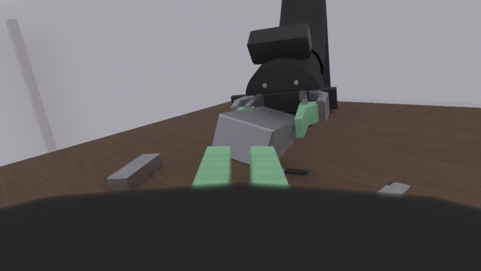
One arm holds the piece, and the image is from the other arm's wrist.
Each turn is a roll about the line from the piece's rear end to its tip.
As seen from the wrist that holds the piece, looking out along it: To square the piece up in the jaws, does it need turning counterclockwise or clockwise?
Clockwise

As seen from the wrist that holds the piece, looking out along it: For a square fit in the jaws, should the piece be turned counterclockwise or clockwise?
Clockwise

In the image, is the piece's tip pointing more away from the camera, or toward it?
Toward
